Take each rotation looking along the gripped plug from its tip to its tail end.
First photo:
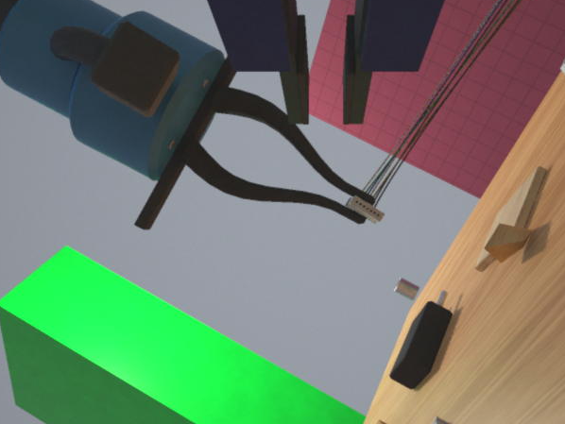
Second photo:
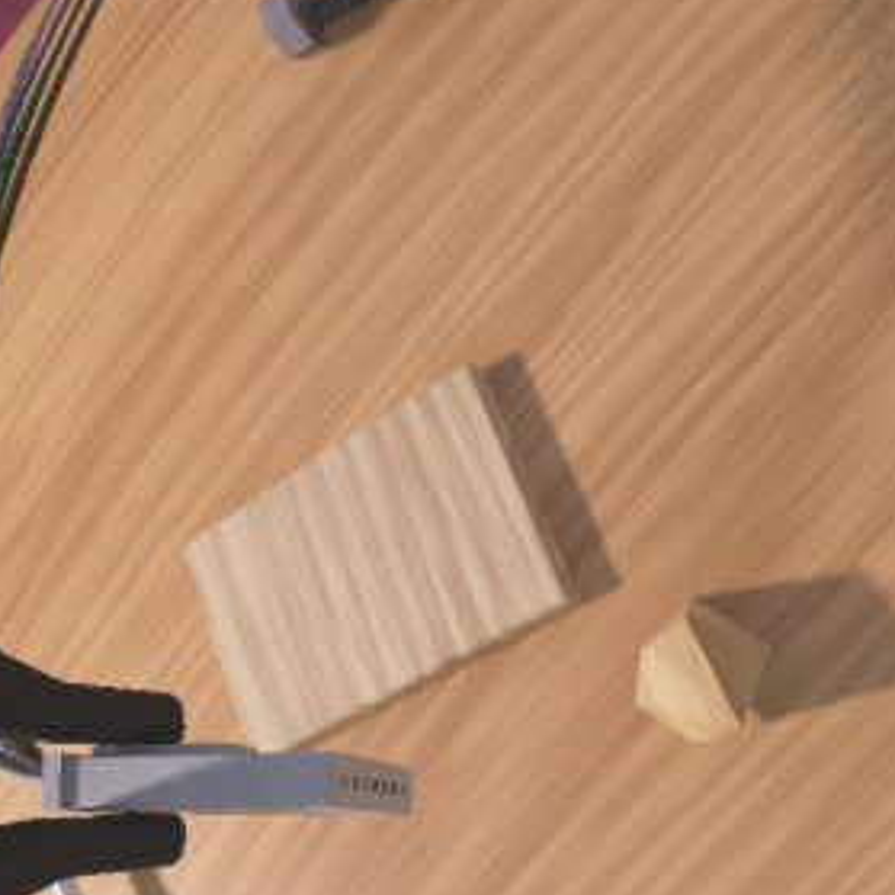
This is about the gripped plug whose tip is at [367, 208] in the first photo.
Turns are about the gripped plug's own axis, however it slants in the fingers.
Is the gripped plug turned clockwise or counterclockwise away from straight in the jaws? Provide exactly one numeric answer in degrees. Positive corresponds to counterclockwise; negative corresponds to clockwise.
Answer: -4
